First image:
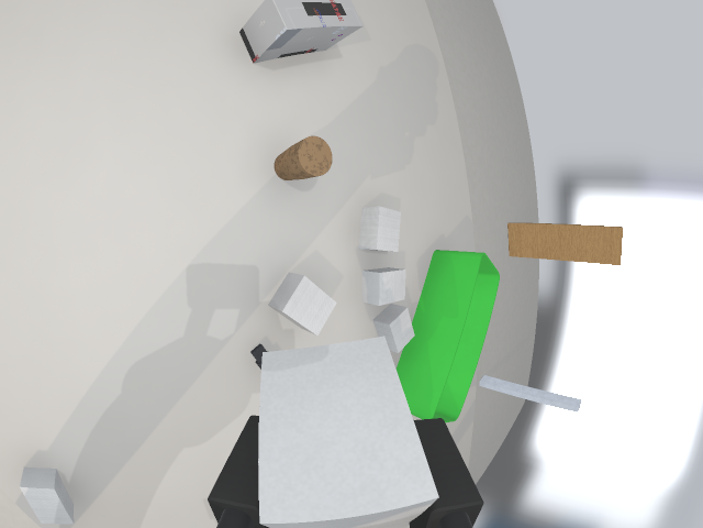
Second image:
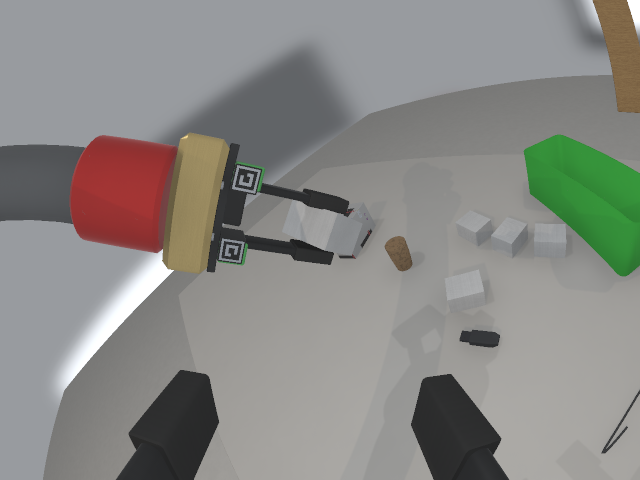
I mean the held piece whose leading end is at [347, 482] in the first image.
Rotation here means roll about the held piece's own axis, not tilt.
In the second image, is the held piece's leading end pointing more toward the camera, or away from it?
toward
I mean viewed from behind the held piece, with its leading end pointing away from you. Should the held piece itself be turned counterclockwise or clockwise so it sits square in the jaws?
clockwise
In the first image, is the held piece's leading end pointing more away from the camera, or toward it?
away
